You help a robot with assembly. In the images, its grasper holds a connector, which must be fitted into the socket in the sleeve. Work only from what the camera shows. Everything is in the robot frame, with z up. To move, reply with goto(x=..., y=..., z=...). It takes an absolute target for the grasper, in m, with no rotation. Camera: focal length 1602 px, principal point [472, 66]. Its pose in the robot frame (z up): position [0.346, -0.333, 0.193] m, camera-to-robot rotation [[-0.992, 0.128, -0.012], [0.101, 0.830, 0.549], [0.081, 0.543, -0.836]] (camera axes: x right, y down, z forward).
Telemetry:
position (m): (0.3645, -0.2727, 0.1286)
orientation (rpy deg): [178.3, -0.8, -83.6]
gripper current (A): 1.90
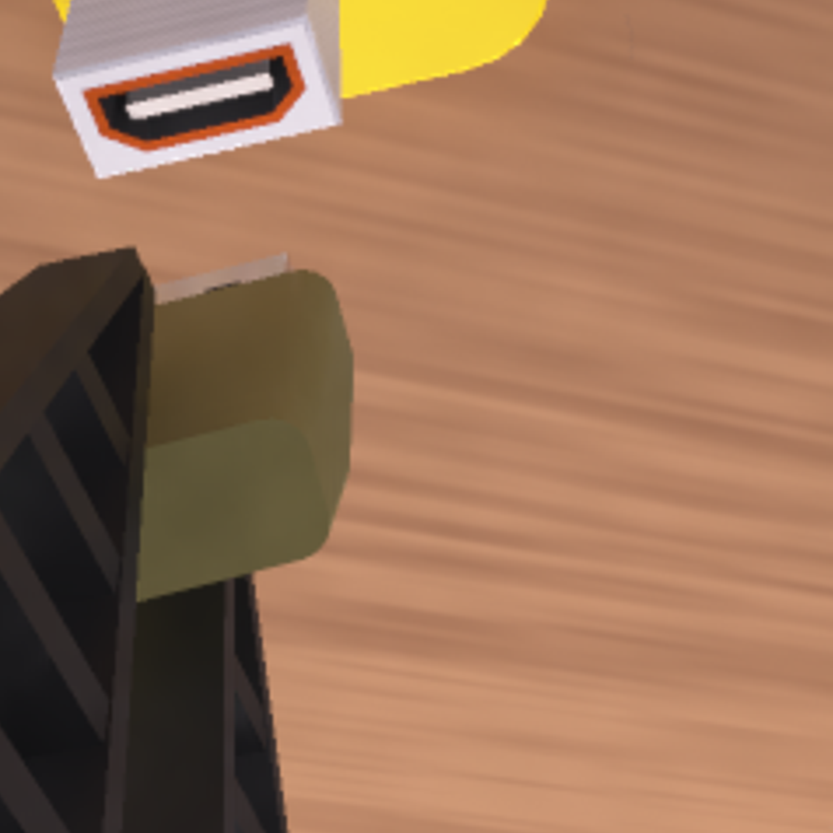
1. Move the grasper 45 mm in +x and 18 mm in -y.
goto(x=0.4095, y=-0.2907, z=0.1286)
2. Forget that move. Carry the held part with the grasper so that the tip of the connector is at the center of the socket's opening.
goto(x=0.3651, y=-0.2741, z=0.1066)
